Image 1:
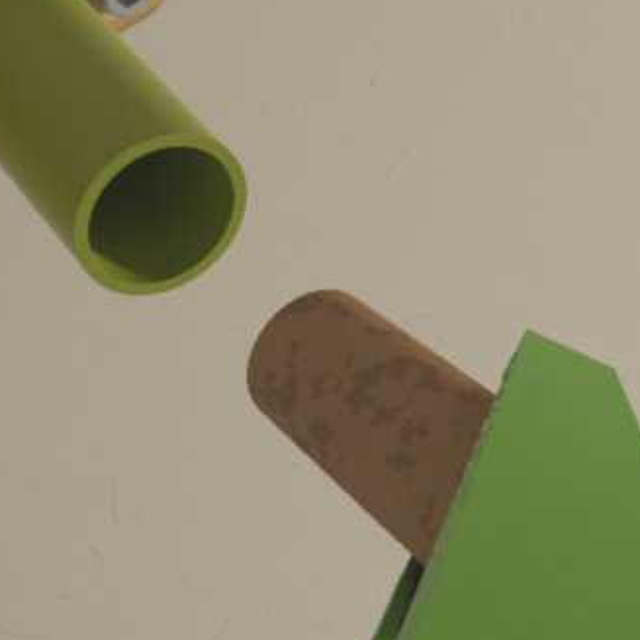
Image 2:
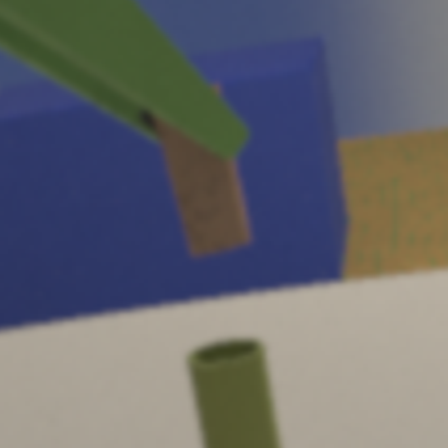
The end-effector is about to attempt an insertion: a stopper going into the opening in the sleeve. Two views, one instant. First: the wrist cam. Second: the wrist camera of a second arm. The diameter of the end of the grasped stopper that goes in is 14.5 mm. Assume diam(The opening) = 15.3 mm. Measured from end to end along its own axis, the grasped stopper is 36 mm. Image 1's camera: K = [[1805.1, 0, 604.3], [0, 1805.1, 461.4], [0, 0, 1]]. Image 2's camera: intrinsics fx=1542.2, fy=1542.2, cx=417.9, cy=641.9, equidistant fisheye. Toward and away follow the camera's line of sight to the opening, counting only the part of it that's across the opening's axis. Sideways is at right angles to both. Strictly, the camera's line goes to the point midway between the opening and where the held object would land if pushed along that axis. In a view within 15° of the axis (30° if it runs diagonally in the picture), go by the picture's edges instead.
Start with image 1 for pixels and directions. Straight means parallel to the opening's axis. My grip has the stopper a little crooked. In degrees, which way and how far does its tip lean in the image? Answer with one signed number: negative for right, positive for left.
6°
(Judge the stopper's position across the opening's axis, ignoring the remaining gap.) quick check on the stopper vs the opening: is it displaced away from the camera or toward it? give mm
away from the camera, 2.8 mm
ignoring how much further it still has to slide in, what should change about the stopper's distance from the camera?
make it closer
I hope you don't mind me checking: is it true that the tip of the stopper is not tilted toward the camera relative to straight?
Yes
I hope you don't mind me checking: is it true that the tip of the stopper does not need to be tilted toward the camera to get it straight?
No
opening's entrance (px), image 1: [163, 216]
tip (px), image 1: [311, 356]
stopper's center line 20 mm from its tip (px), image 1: [442, 463]
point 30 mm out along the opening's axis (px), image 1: [321, 395]
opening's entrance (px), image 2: [225, 351]
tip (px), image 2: [221, 247]
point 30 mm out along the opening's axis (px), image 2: [203, 222]
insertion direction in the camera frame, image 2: [0.12, 0.87, 0.48]
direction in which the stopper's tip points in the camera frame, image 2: [0.20, 0.90, 0.38]
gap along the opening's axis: 23.4 mm
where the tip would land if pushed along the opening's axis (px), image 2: [238, 347]
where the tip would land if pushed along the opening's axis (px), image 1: [190, 222]
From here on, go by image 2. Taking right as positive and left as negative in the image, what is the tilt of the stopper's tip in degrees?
4°
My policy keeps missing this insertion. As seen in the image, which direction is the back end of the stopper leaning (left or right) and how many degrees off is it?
Left, 4 degrees
